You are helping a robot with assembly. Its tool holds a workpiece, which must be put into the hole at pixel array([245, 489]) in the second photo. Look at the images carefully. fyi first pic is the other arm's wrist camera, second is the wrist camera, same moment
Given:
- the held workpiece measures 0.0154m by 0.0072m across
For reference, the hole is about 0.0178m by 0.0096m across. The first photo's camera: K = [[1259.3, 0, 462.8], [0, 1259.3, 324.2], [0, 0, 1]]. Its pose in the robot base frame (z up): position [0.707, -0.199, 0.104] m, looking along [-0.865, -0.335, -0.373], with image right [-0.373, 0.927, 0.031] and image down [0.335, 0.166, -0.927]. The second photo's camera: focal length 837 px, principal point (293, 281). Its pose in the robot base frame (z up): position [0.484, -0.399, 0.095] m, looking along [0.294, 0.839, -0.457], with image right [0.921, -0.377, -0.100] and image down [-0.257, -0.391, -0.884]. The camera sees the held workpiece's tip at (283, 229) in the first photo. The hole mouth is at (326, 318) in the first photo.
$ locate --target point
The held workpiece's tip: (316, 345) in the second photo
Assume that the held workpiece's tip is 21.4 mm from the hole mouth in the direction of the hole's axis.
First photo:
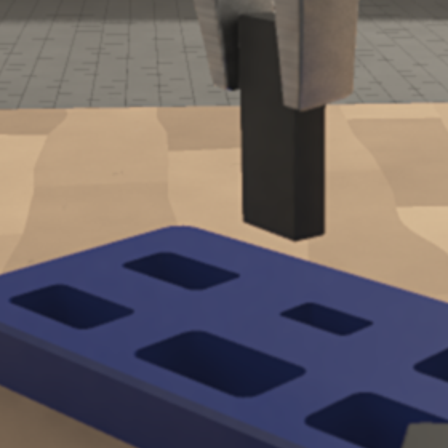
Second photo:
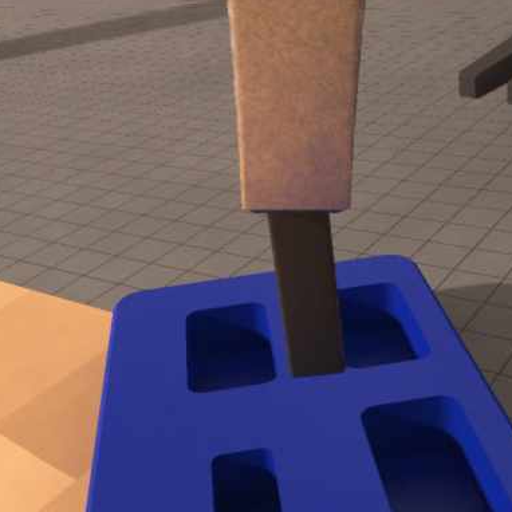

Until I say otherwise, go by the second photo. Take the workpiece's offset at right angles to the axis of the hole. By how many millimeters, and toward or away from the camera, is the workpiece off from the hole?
2.1 mm away from the camera.
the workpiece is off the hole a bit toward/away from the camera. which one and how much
away, 2.1 mm
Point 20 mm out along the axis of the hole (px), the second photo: (226, 375)
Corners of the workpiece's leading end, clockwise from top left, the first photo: (244, 223), (272, 216), (323, 235), (295, 242)
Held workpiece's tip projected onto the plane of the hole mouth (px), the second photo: (329, 467)
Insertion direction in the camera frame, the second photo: [0.10, 0.88, 0.46]
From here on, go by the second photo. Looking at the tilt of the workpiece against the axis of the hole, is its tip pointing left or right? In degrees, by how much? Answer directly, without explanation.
Right, 1°
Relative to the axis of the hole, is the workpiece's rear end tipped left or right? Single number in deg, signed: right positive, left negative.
-1
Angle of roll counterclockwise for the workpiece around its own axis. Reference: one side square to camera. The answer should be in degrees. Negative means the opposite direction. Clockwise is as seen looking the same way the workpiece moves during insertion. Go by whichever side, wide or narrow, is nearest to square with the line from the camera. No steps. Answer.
-2
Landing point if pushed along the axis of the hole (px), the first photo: (285, 339)
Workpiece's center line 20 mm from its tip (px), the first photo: (282, 118)
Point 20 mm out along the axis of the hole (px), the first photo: (325, 219)
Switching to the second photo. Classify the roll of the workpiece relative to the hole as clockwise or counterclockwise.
Clockwise
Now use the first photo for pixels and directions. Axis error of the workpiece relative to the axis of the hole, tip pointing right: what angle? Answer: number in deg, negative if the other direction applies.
-1
